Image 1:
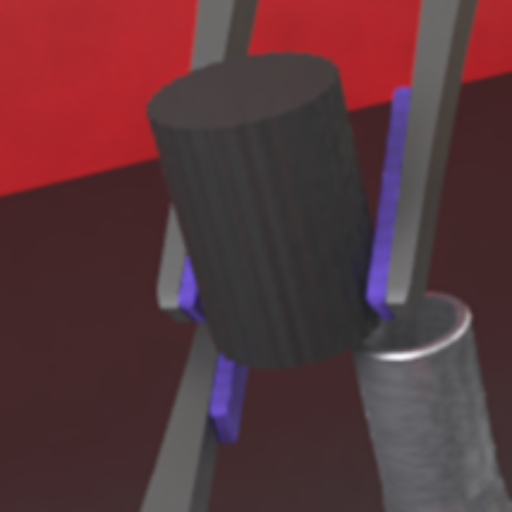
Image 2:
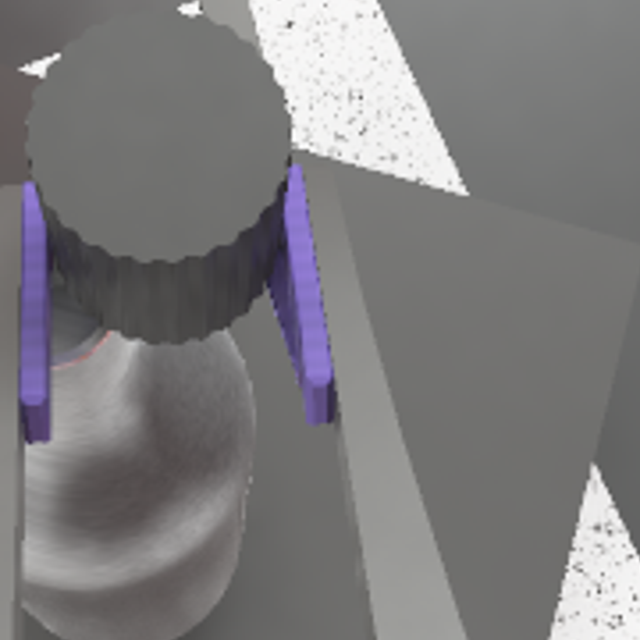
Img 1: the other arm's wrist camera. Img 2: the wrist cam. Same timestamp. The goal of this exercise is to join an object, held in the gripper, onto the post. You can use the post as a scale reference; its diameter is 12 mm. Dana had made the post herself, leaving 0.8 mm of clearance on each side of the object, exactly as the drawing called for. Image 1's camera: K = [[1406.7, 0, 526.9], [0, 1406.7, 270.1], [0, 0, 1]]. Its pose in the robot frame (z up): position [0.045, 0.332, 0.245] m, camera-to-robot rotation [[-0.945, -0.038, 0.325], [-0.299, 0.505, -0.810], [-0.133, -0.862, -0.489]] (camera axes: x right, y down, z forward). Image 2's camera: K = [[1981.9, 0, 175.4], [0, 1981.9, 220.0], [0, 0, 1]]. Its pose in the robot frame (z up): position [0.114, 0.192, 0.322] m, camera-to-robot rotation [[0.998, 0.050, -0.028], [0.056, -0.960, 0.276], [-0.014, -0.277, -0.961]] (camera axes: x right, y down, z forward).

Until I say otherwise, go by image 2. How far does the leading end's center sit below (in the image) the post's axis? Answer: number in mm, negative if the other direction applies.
-3.8

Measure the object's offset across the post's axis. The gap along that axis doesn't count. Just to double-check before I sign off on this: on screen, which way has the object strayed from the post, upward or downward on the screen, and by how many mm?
Upward, 3.8 mm

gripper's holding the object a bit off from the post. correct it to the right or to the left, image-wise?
to the left

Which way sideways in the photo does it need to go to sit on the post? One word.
left
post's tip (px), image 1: (408, 322)
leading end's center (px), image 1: (300, 319)
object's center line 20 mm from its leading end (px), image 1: (253, 128)
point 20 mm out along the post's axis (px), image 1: (369, 135)
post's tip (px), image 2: (44, 292)
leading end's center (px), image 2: (166, 234)
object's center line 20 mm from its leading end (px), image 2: (160, 152)
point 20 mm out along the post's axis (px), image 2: (21, 219)
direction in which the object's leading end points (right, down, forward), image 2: [0.01, 0.28, 0.96]
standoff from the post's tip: 2.6 mm
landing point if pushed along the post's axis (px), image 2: (166, 244)
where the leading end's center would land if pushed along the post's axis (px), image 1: (306, 341)

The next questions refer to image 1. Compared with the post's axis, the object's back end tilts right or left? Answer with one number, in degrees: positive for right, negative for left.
0

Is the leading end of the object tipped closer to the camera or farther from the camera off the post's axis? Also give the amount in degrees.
0°

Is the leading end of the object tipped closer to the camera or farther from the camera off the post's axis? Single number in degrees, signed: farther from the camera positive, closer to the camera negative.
0
